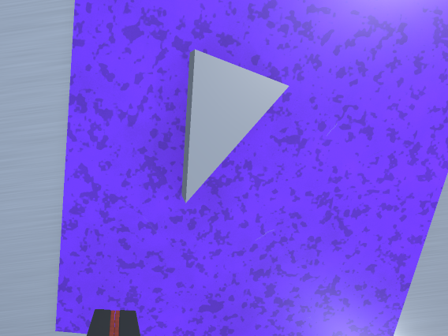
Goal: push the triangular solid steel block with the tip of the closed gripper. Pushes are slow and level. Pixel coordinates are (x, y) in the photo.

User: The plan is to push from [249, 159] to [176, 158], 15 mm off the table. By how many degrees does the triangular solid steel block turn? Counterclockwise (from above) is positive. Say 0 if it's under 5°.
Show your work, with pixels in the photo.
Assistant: In the photo, it goes mostly left.
The center of mass is at [218, 114].
The push's line passes below the center of mass.
Pushing left, below the center of mass, turns it clockwise.
Answer: -35
